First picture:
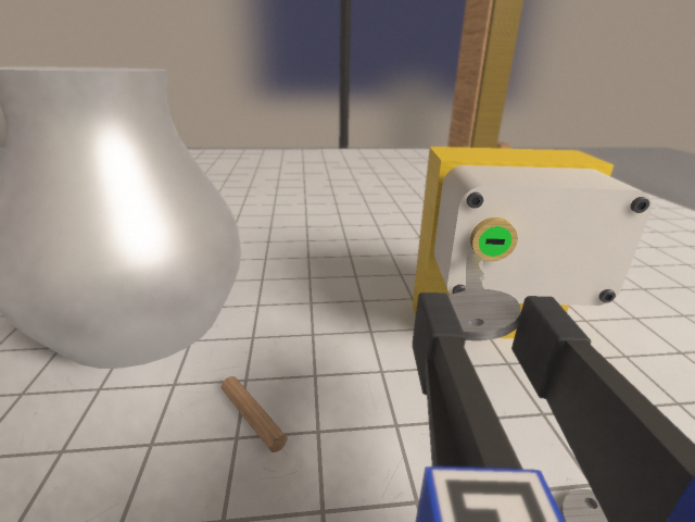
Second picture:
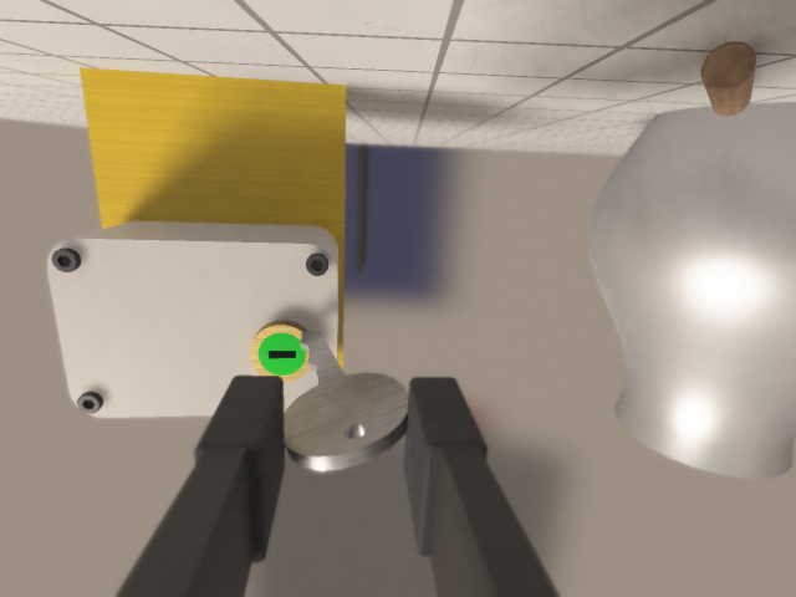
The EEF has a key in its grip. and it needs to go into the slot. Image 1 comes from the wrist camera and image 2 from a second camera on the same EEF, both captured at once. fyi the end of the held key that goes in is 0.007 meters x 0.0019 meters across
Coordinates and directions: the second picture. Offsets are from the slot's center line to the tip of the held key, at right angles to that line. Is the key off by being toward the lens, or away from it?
Toward the lens, 7.7 mm.

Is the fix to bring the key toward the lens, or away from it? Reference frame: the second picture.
Away from the lens, 7.7 mm.

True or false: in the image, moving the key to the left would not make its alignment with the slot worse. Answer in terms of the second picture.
True

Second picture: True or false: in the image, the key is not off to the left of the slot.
True

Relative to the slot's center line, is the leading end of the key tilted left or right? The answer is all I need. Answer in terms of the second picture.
left

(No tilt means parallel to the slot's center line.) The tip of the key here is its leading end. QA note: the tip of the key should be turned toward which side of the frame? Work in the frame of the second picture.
Right

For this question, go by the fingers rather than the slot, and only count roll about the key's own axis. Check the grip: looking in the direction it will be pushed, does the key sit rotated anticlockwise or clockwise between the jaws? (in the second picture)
It sits rotated anticlockwise between the jaws.

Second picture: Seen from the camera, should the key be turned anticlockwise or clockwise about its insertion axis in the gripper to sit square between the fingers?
Clockwise

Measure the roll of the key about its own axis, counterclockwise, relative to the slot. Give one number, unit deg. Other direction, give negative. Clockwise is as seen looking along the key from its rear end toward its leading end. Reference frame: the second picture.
+14.4

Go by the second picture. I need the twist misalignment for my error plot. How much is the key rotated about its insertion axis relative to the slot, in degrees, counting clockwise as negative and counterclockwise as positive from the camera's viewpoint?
14.4°
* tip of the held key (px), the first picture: (475, 255)
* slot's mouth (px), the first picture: (495, 241)
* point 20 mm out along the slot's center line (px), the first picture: (512, 264)
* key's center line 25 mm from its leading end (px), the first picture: (476, 285)
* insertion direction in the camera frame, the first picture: [0.03, -0.44, 0.90]
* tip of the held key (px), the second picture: (306, 334)
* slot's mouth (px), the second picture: (282, 354)
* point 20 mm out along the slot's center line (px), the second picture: (271, 388)
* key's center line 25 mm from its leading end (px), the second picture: (326, 374)
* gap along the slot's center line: 0.5 mm
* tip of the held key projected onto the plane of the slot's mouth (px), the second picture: (306, 333)
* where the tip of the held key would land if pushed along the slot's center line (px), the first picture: (475, 255)
